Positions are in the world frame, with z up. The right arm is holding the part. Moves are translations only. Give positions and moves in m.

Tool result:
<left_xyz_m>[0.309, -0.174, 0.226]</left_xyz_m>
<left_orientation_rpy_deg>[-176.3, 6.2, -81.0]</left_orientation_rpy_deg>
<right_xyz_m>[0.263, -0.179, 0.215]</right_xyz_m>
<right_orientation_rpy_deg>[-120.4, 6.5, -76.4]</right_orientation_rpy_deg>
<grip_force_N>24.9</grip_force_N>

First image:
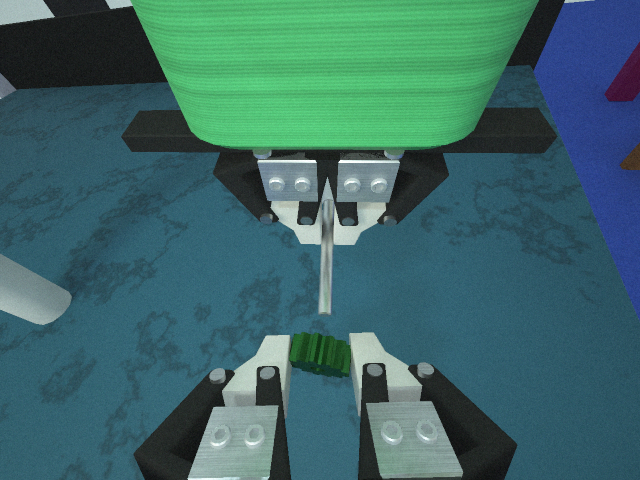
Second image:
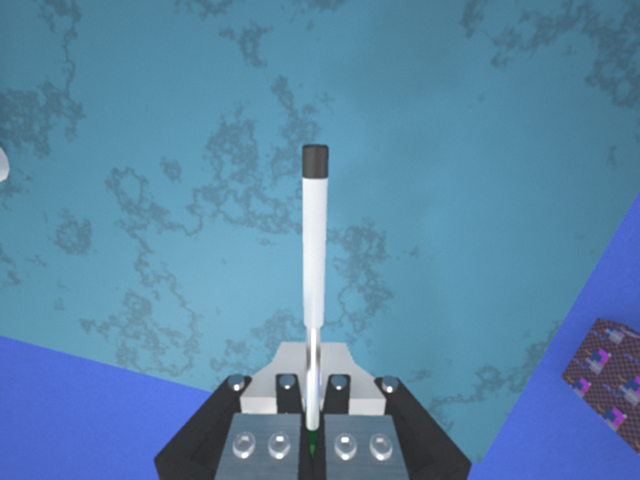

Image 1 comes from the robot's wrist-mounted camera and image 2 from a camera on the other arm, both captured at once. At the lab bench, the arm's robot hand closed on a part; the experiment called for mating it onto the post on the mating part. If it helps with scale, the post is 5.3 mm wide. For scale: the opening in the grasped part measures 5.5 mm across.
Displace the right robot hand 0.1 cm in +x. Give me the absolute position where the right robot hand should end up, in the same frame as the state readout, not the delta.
[0.264, -0.179, 0.215]
